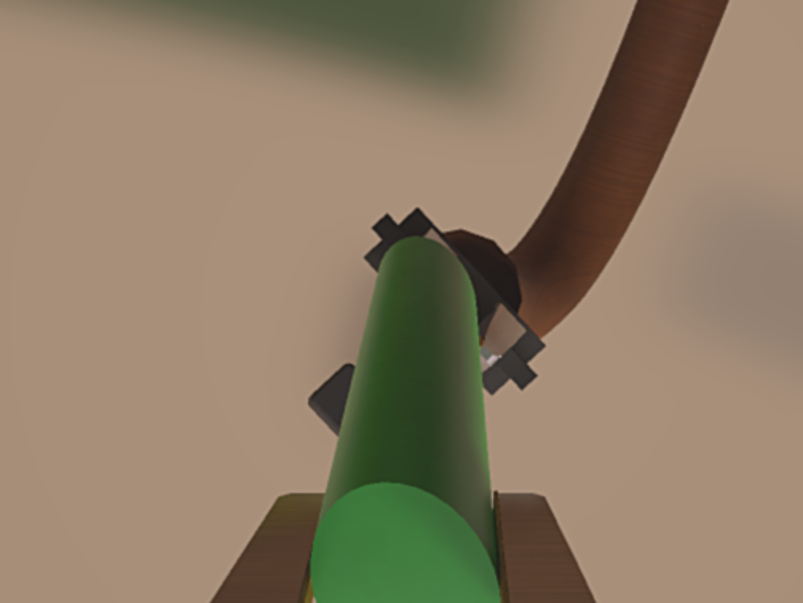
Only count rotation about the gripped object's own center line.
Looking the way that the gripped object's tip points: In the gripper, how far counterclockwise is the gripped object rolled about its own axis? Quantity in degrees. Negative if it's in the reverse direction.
+17
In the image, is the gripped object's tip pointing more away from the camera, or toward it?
away
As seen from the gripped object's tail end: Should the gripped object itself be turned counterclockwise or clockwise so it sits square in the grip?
clockwise
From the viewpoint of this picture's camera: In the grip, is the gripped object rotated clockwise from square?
no
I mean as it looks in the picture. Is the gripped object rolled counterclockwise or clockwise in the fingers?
counterclockwise
